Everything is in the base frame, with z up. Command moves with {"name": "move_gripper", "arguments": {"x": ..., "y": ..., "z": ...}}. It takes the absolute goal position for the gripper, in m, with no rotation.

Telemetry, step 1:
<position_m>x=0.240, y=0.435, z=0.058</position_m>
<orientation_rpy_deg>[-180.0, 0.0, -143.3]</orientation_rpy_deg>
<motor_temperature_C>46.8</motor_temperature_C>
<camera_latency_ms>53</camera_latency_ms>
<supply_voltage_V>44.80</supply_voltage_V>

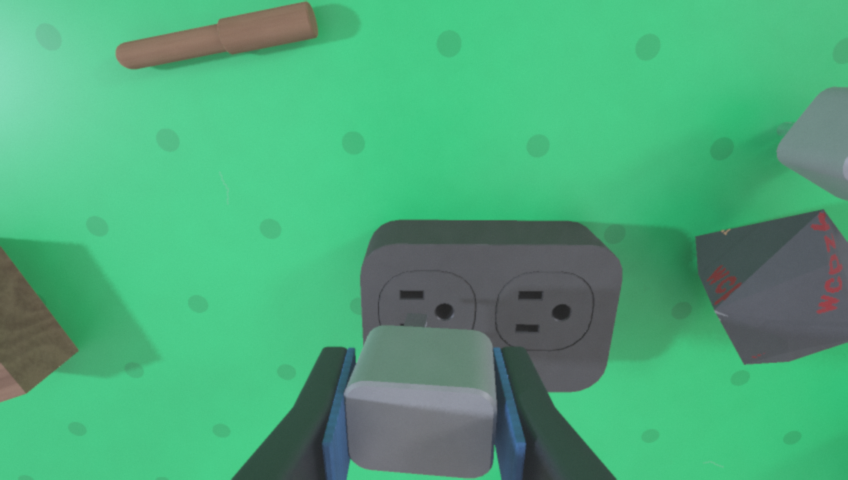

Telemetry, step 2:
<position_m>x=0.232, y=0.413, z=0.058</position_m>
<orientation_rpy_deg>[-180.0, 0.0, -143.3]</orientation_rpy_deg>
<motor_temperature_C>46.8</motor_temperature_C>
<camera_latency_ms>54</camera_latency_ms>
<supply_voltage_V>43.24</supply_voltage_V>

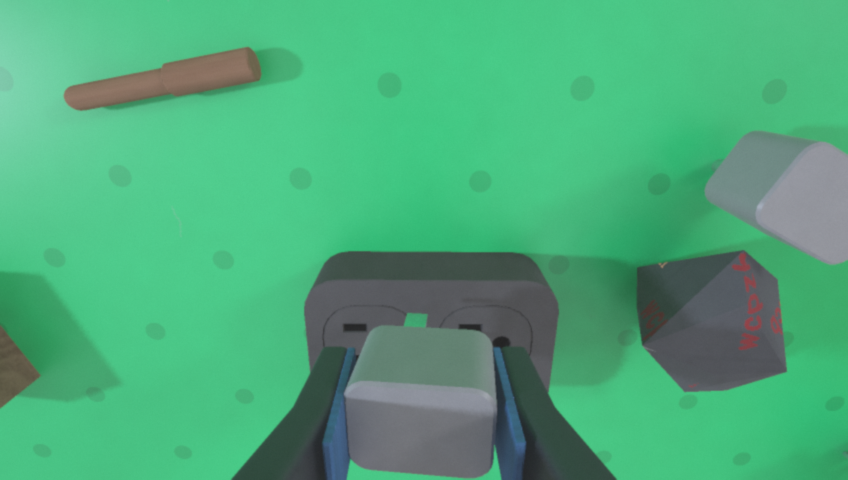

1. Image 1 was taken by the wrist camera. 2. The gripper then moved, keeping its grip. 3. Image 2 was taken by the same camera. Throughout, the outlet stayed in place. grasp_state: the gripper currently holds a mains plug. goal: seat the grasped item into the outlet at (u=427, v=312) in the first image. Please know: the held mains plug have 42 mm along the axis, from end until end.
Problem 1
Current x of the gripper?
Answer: 0.232 m
